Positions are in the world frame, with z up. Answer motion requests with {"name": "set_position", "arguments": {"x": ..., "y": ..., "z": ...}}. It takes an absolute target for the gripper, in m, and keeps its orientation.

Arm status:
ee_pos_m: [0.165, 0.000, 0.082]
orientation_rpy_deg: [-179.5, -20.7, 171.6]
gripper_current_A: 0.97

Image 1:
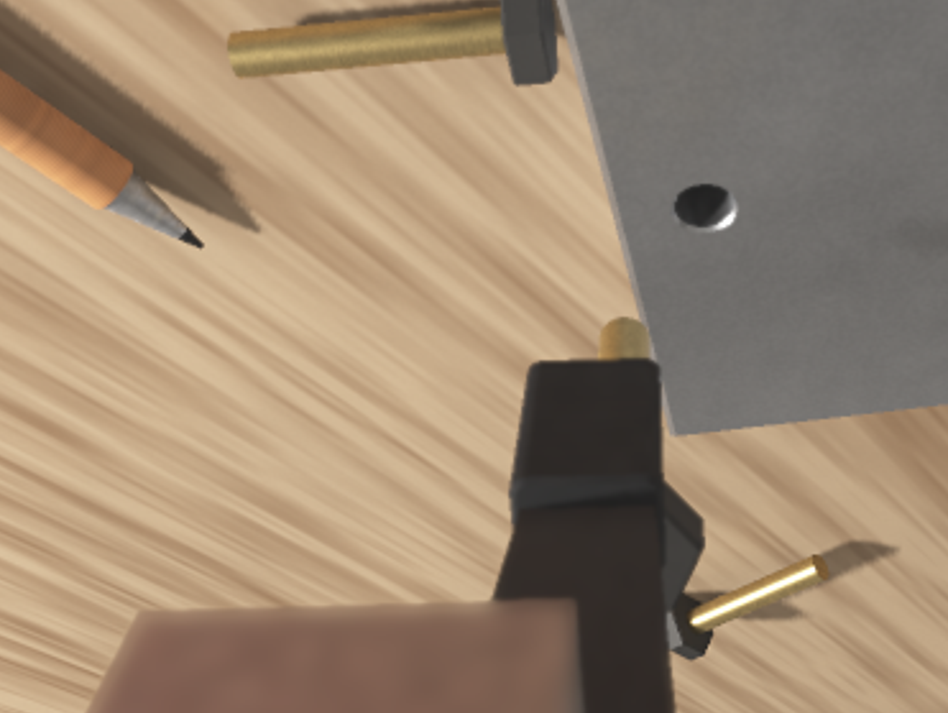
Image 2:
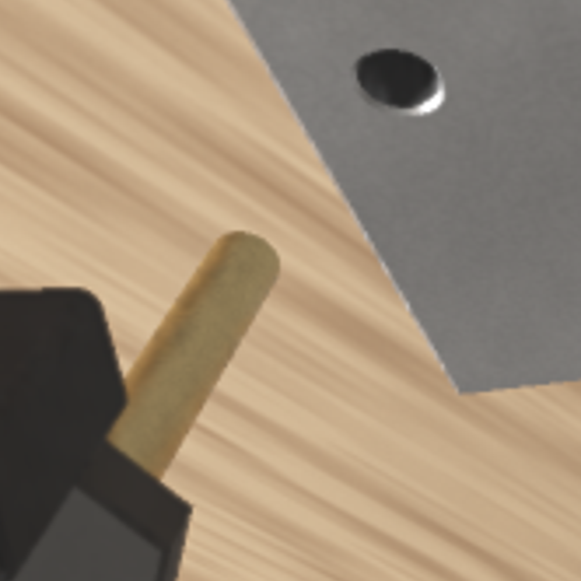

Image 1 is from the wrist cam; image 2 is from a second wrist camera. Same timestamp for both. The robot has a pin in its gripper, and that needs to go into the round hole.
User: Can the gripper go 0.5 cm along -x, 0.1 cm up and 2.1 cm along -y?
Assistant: {"name": "set_position", "arguments": {"x": 0.160, "y": -0.021, "z": 0.083}}

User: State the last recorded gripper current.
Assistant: 0.97 A
